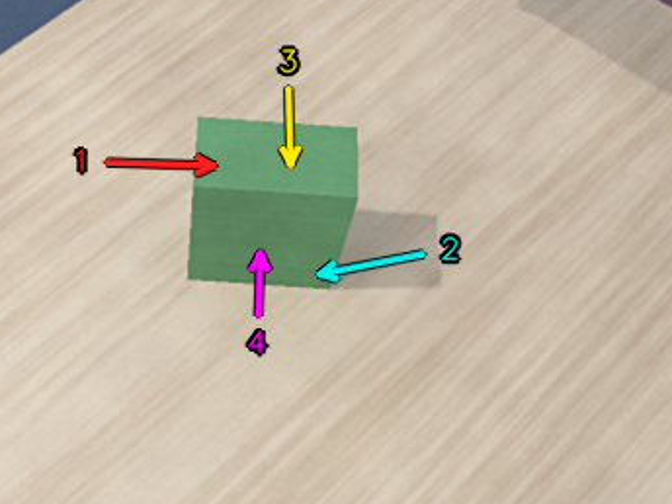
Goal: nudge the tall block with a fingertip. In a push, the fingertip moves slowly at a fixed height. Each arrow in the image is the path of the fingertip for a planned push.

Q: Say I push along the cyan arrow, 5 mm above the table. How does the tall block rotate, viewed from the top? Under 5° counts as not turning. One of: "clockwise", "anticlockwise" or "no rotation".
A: clockwise
